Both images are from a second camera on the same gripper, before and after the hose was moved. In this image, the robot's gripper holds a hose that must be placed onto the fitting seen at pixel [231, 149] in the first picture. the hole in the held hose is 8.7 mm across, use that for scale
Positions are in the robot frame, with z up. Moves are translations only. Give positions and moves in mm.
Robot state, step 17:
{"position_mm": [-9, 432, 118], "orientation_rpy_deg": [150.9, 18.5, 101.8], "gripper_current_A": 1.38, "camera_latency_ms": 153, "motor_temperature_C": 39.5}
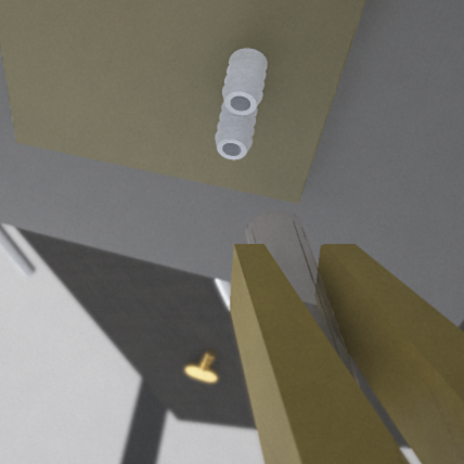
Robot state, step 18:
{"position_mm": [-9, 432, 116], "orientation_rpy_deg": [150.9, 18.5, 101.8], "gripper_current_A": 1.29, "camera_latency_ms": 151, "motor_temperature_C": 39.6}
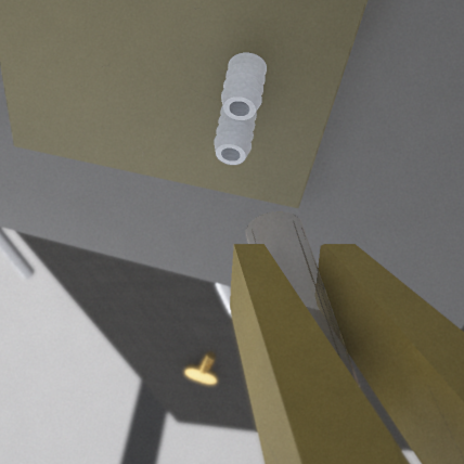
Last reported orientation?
[150.9, 18.5, 101.8]
